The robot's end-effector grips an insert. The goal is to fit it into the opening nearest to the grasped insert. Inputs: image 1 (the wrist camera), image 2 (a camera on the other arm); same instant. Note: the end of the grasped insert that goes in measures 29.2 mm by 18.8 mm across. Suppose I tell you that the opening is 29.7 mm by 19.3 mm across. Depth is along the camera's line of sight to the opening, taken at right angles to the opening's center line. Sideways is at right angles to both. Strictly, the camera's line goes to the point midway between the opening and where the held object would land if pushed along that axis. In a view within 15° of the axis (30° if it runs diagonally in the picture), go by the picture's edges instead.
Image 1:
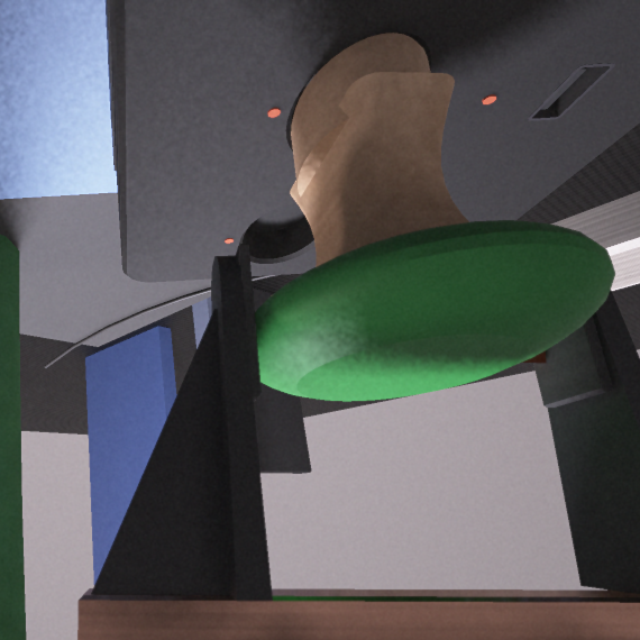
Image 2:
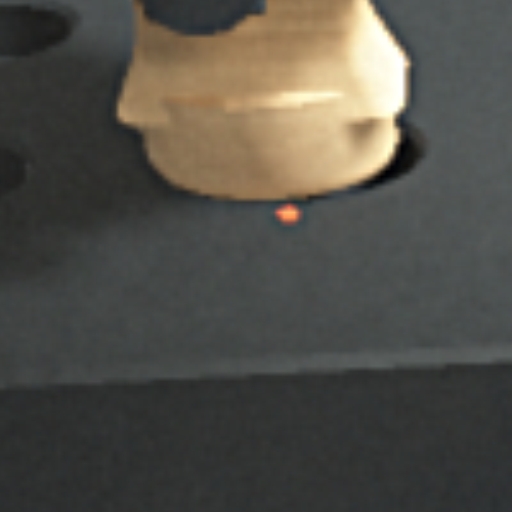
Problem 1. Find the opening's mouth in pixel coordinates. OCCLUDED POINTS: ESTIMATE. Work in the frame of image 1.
(353, 106)
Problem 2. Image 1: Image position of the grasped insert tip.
(353, 100)
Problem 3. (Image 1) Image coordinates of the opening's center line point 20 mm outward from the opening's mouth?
(377, 210)
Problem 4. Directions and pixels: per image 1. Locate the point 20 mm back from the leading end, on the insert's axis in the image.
(370, 206)
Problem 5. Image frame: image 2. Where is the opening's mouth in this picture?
(294, 153)
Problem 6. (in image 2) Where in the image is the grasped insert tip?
(273, 154)
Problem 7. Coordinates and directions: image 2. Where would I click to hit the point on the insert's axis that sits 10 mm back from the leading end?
(261, 78)
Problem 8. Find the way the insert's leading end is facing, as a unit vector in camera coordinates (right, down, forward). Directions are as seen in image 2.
[0.04, 0.66, 0.75]
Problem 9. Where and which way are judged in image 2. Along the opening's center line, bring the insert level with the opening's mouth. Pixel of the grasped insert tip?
(274, 158)
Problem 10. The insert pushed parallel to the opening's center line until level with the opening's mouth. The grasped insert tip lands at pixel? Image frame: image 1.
(352, 97)
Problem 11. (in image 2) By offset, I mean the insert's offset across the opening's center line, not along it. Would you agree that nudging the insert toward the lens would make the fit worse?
Yes
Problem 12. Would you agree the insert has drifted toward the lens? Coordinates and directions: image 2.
Yes
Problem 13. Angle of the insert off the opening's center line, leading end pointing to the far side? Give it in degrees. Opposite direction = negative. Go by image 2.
3
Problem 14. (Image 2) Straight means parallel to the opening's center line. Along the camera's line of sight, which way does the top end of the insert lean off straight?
Toward the camera
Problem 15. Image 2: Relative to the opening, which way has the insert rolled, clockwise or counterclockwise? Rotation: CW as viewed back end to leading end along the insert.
Clockwise
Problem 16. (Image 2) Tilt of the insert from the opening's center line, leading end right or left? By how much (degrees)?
0 degrees
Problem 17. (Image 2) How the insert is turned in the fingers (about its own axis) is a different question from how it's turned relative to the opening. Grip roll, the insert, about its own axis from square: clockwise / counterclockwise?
Clockwise
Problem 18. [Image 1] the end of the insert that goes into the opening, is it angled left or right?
right
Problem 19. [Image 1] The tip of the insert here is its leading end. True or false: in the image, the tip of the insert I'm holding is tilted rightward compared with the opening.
True
